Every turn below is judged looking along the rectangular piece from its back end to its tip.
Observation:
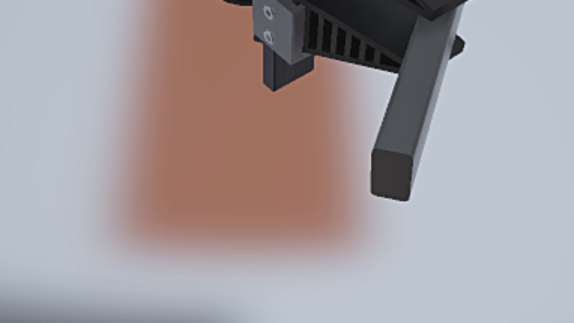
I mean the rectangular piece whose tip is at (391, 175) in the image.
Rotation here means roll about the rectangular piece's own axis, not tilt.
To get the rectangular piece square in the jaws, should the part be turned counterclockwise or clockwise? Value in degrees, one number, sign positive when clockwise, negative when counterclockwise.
-5
